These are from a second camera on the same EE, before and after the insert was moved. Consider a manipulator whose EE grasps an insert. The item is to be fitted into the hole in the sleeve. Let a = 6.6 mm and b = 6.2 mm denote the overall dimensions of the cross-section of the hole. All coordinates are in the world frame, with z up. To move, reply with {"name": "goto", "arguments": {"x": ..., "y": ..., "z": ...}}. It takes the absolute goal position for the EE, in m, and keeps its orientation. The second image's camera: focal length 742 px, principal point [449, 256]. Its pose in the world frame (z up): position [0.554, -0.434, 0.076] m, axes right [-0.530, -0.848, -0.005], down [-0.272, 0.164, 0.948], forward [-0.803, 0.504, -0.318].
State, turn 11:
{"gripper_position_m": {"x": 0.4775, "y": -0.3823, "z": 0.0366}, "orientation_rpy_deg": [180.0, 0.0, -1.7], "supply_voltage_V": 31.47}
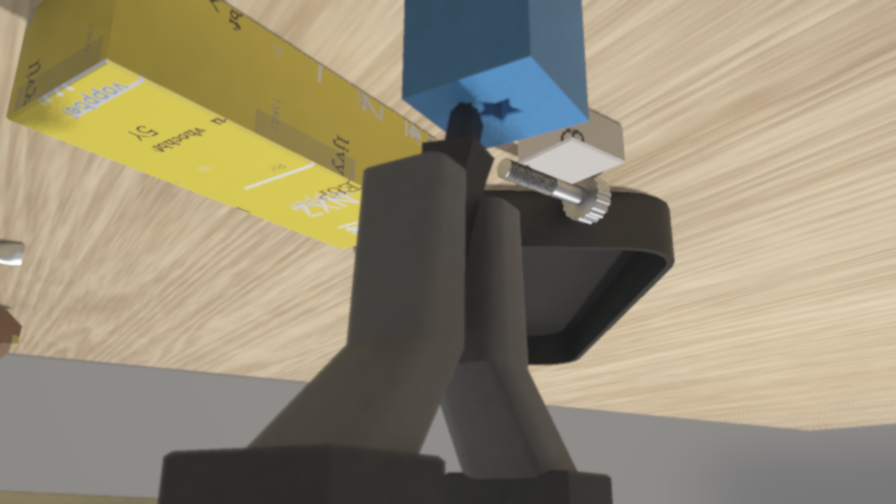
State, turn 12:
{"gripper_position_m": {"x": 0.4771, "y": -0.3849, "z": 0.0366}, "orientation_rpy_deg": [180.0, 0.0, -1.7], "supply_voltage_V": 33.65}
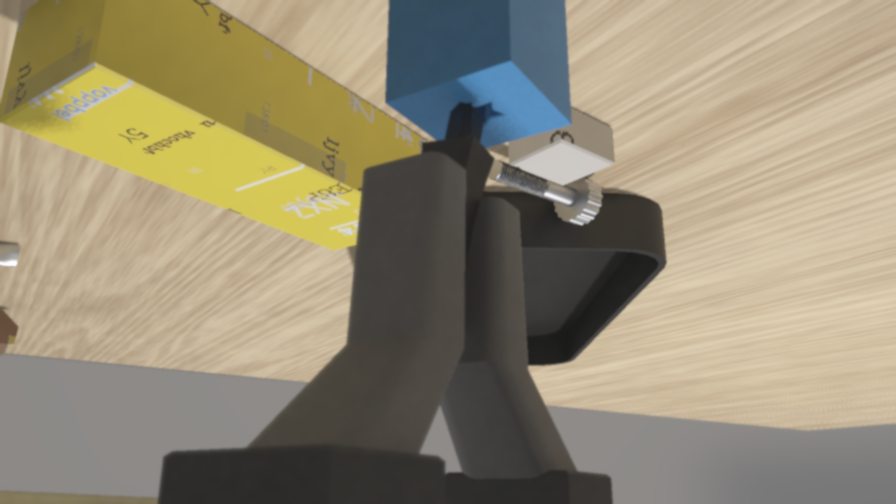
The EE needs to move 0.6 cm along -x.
{"name": "goto", "arguments": {"x": 0.4711, "y": -0.3849, "z": 0.0366}}
